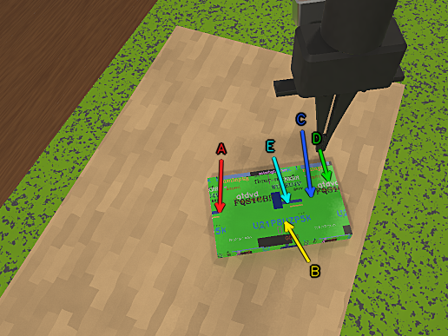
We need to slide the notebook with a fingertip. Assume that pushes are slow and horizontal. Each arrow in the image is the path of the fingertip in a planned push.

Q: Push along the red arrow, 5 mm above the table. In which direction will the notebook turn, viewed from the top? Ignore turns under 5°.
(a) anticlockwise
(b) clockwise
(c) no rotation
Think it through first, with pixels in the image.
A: The push goes from [221, 160] to [219, 211].
In the image, it goes mostly down.
The center of mass is at [276, 207].
The push's line passes left of the center of mass.
Pushing down, left of the center of mass, turns it counterclockwise.
Answer: a
